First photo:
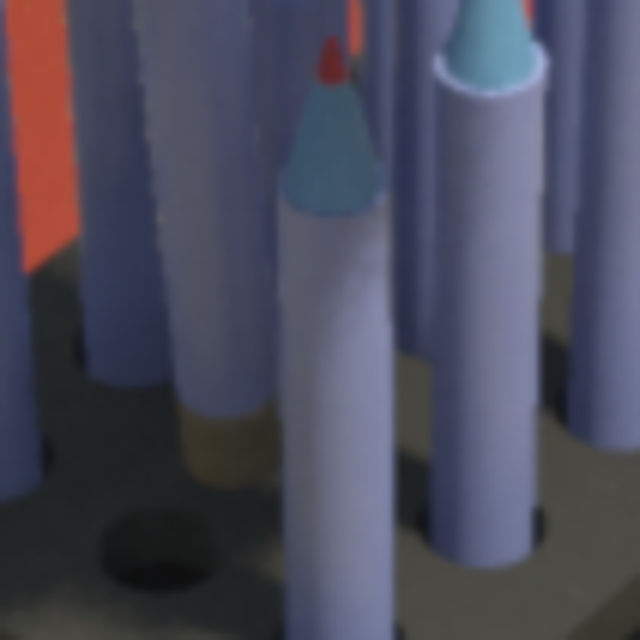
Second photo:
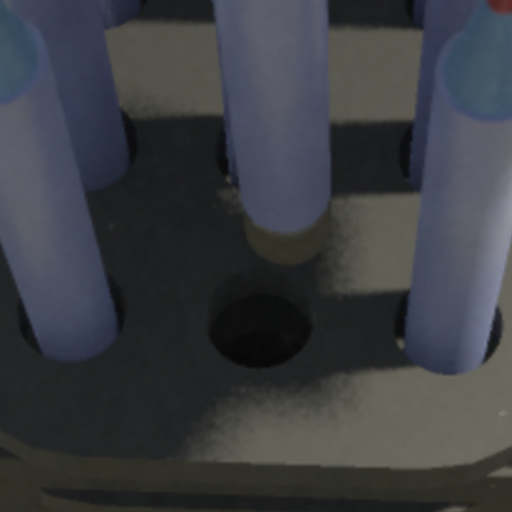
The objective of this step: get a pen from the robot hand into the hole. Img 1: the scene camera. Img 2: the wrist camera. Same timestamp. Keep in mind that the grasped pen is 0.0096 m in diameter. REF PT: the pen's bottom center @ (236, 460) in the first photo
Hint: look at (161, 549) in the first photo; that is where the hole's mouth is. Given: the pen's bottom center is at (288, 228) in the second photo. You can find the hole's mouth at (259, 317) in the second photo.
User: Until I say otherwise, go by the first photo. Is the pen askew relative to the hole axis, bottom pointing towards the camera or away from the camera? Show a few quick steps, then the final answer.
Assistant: If it were straight, the pen would be seen about 51° from end-on
It's seen about 49° from end-on
Its back end leans 51 - 49 = 2° towards the camera, so its bottom points away from the camera
Answer: away
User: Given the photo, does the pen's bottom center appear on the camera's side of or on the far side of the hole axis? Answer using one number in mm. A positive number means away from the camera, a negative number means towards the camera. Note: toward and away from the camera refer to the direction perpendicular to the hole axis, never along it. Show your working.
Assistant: The first photo: bottom at (236, 460), hole at (161, 549)
The second photo: bottom at (288, 228), hole at (259, 317)
Let g be the gap along the axis, d the offset away from the first photo's camera, and s the offset to the right in the first photo
s ≈ 7.4 mm
In the first photo it looks 7.8 mm out along the axis: 0.76 g + 0.65 d - 0.01 s = 7.8
In the second photo it looks 3.9 mm across the axis (right is positive): -0.57 d + 0.82 s = 3.9
Solving: g = 7.1 mm, d = 3.8 mm
Answer: 3.8
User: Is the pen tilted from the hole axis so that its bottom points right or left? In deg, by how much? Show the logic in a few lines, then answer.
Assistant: Bottom at (236, 460)
30 mm back along its center line: (210, 201)
If it were straight, that would be at (226, 192)
The difference has a component of 16.6 px left
At about 11.34 px/mm, that's 16.6 / 11.34 = 1.5 mm
Its back end leans asin(1.5 / 30) = 3° that way, so its bottom points right
Answer: right, 3°
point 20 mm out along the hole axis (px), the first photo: (152, 378)
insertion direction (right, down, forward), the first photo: [0.01, 0.62, 0.78]
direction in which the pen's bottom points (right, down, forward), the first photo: [0.06, 0.59, 0.80]
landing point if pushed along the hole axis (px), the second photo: (289, 257)
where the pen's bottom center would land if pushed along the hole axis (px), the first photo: (238, 520)
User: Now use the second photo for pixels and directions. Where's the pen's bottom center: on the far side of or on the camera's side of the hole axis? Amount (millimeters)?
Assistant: far side, 7.3 mm
